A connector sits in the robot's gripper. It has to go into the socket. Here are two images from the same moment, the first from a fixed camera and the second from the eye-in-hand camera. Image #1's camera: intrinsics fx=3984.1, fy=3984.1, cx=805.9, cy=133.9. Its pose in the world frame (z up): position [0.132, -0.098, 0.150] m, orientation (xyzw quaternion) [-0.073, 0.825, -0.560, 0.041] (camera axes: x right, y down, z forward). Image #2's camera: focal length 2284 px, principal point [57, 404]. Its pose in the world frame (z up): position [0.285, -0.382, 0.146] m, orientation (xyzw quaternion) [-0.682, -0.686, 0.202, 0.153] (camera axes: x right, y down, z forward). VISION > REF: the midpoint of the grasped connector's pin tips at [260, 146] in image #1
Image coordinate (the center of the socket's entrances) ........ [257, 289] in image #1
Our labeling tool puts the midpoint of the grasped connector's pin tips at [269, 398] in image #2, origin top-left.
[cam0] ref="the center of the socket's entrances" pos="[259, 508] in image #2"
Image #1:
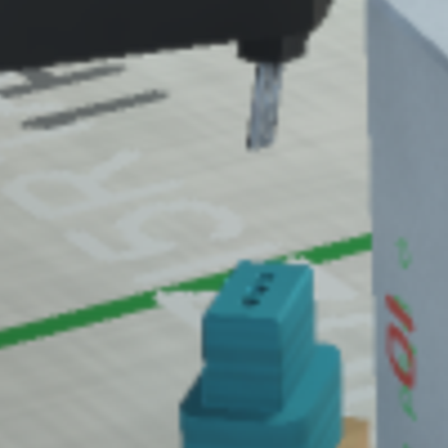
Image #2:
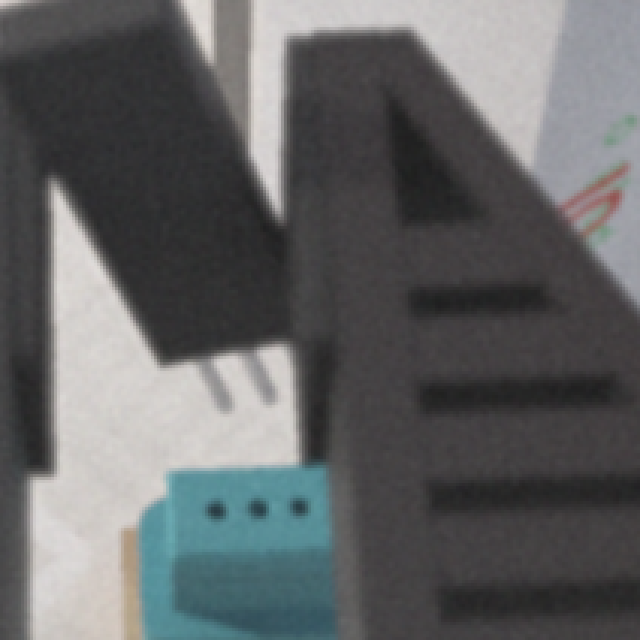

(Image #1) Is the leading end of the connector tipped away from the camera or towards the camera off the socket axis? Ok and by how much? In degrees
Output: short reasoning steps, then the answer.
If it were straight, the connector would be seen about 68° from end-on
It's seen about 82° from end-on
Its upper end leans 82 - 68 = 14° away from the camera, so its leading end points towards the camera
So: 14° towards
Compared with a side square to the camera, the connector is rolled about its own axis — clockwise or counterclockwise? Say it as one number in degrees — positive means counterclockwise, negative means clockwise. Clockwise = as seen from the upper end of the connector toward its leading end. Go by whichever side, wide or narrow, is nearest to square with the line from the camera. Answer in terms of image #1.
-13
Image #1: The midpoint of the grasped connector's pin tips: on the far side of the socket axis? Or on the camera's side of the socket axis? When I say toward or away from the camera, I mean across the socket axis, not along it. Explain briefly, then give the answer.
Image #1: leading end at [260, 146], socket at [257, 289]
Image #2: leading end at [269, 398], socket at [259, 508]
Let g be the gap along the axis, d the offset away from image #1's camera, and s the offset to the right in image #1
s ≈ 0.6 mm
In image #1 it looks 11.2 mm out along the axis: 0.91 g + 0.4 d = 11.2
In image #2 it looks 0.4 mm across the axis (right is positive): -0.94 d - 0.35 s = 0.4
Solving: g = 12.6 mm, d = -0.6 mm
So: camera's side
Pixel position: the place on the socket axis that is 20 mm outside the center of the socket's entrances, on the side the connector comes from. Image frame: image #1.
[248, 55]
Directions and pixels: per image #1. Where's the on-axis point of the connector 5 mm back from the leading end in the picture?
[268, 84]
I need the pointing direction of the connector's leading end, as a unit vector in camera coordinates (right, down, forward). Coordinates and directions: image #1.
[-0.14, 0.98, 0.11]
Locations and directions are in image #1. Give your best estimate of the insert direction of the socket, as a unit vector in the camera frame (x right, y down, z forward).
[-0.01, 0.93, 0.37]
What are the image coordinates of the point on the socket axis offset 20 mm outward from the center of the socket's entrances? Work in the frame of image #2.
[264, 344]
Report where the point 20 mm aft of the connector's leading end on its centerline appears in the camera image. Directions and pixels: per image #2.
[163, 187]
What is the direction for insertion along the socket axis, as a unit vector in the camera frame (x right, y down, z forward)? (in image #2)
[0.07, 0.48, 0.87]
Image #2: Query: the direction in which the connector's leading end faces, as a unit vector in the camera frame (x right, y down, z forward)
[0.34, 0.53, 0.78]
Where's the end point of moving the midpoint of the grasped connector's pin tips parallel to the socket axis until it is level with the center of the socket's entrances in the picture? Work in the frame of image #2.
[266, 497]
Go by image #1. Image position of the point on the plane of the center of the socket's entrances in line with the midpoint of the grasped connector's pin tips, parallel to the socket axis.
[265, 292]
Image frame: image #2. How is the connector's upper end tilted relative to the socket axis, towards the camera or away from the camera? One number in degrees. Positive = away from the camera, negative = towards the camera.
+4
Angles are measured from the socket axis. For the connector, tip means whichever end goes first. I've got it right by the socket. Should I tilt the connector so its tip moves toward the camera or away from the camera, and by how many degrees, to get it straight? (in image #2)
Tip away from the camera, 4°
